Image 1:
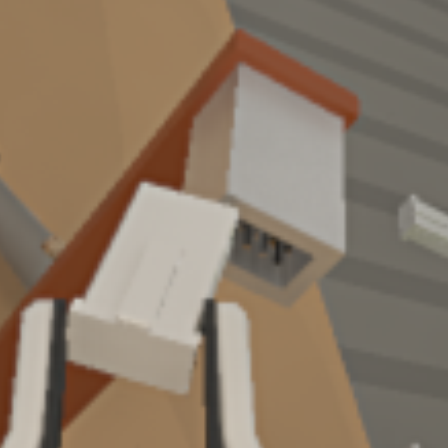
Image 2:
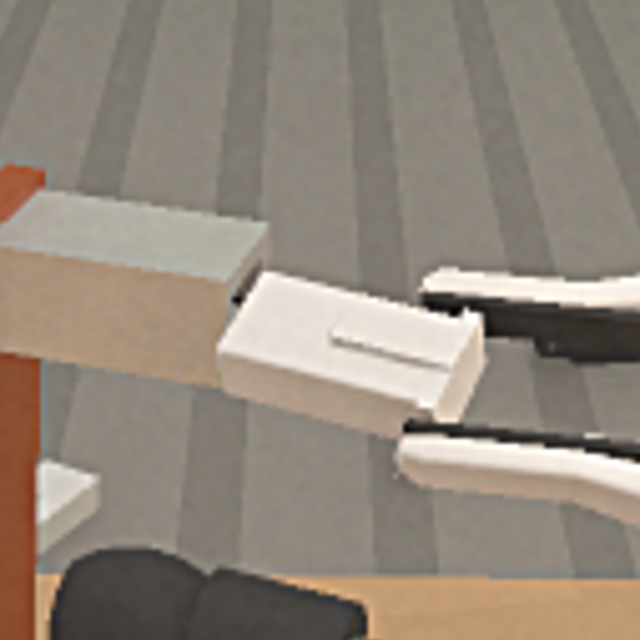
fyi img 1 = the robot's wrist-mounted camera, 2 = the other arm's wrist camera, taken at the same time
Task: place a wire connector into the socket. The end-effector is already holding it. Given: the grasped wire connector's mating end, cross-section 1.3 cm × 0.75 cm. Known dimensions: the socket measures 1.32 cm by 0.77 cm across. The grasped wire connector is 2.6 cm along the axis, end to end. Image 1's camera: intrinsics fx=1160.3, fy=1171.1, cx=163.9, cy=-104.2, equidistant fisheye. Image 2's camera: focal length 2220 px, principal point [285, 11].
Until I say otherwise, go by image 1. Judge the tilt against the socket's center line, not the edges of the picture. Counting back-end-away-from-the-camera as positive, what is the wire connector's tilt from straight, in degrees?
-4.2 degrees

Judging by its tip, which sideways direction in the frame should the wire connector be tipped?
Left

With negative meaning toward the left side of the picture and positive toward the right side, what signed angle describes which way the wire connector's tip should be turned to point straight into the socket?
-8.9°

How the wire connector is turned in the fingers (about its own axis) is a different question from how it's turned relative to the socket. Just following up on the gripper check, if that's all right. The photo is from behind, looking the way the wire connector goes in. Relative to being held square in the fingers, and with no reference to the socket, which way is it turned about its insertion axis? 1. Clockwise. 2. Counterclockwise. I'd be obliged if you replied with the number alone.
1

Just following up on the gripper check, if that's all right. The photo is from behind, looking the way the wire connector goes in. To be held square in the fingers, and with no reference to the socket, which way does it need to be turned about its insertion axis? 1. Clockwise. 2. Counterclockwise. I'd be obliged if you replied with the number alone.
2

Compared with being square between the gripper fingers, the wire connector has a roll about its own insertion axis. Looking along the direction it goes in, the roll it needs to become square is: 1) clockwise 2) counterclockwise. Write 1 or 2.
2

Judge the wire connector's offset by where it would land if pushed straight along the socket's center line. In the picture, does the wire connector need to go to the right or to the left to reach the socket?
It needs to go to the right.

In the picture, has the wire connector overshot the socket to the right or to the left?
It has overshot to the left.

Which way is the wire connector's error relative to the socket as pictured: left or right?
Left

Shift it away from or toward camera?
Away

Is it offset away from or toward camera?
Toward

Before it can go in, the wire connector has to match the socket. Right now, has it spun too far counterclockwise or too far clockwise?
counterclockwise

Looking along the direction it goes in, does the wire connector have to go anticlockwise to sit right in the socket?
No

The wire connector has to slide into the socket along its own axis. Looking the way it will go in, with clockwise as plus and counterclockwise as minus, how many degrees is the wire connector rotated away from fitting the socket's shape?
-23.4°
